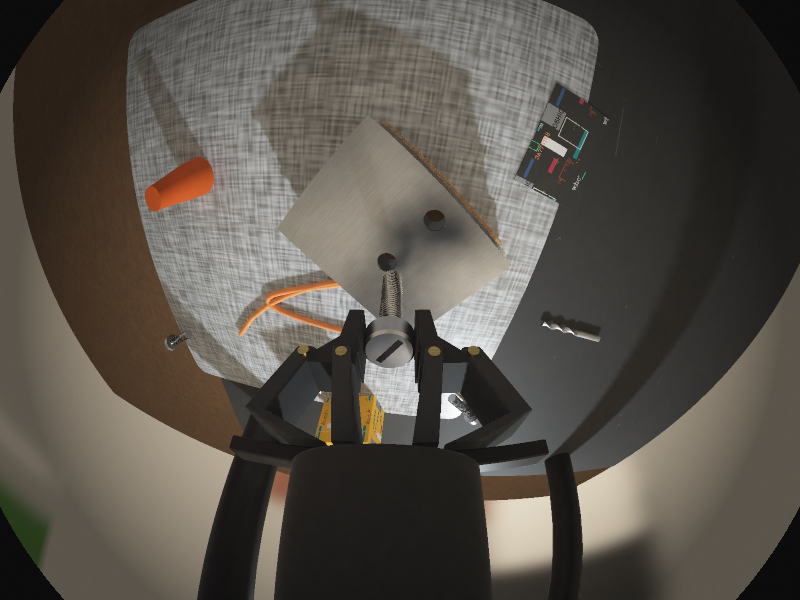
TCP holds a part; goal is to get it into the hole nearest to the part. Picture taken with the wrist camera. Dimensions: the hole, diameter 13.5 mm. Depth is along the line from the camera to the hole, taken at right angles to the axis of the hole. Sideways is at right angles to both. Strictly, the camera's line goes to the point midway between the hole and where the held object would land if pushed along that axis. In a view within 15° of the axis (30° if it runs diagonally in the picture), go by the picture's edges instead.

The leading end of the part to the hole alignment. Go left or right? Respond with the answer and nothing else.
left
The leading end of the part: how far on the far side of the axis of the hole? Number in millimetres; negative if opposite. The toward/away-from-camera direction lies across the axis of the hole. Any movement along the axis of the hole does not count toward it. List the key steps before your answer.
Tip at (392,278), hole at (387,262)
Gap along the axis ≈ 11.3 mm
Pushed straight in, it lands at (395,270)
Its miss has a component of 3.7 px farther from the camera
Scale that way ≈ 1.36 px/mm
Offset = 3.7 / 1.36 = 2.7 mm
Final answer: 2.7
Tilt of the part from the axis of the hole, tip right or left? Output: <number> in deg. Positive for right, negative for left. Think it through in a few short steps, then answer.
Tip at (392,278)
50 mm back along its center line: (390,327)
If it were straight, that would be at (374,326)
The difference has a component of 14.8 px right
At about 2.11 px/mm, that's 14.8 / 2.11 = 7.0 mm
Its rear end leans asin(7.0 / 50) = 8° that way, so its tip points left
Final answer: -8
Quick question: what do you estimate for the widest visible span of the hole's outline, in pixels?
21 px
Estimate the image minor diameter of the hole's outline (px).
18 px
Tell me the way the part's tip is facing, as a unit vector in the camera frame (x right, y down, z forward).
[0.00, -0.54, 0.84]
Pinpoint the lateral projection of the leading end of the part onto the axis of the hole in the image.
(383,270)
